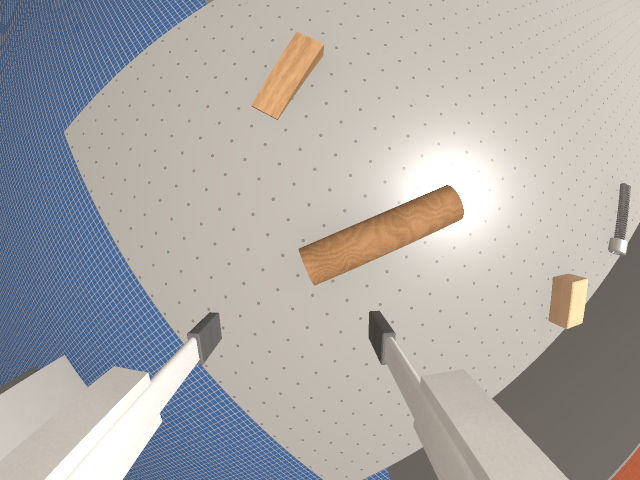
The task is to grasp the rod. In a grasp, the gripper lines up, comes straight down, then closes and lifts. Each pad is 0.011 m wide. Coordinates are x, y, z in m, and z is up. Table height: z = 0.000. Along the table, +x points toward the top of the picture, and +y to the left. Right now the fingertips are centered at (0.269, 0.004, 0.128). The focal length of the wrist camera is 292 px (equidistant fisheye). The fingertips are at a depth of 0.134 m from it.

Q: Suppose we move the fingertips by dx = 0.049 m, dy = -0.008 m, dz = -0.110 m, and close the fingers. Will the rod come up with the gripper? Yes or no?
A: No

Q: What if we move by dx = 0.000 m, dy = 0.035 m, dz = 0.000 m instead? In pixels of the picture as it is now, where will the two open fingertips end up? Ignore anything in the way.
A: (159, 320) and (295, 326)
